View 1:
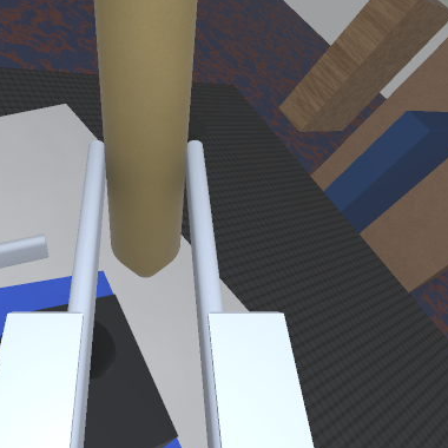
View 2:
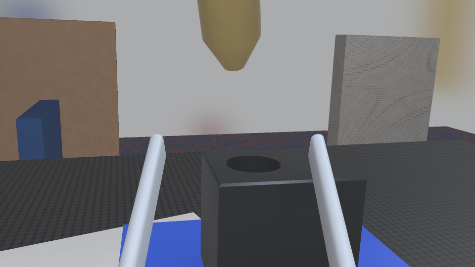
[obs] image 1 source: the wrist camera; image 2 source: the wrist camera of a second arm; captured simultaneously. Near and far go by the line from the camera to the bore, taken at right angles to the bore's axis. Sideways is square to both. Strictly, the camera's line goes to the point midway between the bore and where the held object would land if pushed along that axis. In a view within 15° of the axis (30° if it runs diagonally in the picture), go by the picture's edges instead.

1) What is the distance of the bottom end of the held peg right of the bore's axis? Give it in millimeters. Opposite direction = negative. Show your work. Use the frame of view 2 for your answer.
Tip at (234, 65), bore at (253, 163)
Gap along the axis ≈ 38.5 mm
Pushed straight in, it lands at (231, 158)
Its miss has a component of 22.1 px left
Scale that way ≈ 2.45 px/mm
Offset = 22.1 / 2.45 = 9.0 mm
Final answer: -9.0
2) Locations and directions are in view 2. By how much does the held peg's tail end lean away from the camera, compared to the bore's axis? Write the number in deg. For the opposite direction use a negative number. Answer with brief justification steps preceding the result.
If it were straight, the held peg would be seen about 87° from end-on
It's seen about 59° from end-on
Its tail end leans 87 - 59 = 28° towards the camera, so its tip points away from the camera
Final answer: -28
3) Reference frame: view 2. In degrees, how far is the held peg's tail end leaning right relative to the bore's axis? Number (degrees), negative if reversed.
-5
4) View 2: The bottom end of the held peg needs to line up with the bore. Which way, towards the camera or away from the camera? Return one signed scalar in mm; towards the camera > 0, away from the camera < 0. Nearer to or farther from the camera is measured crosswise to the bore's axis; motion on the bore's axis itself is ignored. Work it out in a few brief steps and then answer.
View 2: tip at (234, 65), bore at (253, 163)
View 1: tip at (145, 266), bore at (87, 346)
Let g be the gap along the axis, d the offset away from view 2's camera, and s the offset to the right in view 2
s ≈ -9.0 mm
In view 2 it looks 38.4 mm out along the axis: 0.96 g + 0.29 d + 0.01 s = 38.4
In view 1 it looks -2.9 mm across the axis (right is positive): 0.67 d + 0.74 s = -2.9
Solving: g = 38.4 mm, d = 5.6 mm
Final answer: 5.6
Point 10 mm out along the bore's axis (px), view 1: (99, 333)
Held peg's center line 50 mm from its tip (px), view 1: (145, 157)
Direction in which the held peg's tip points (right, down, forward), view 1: [0.00, 0.76, 0.64]
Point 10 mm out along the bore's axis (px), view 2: (254, 139)
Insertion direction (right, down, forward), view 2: [-0.03, 0.98, 0.21]
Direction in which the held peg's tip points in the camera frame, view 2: [0.06, 0.77, 0.64]
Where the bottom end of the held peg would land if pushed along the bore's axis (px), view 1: (97, 323)
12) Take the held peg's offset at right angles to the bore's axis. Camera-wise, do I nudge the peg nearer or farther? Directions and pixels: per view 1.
nearer
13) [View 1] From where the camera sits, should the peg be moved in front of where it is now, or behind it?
in front
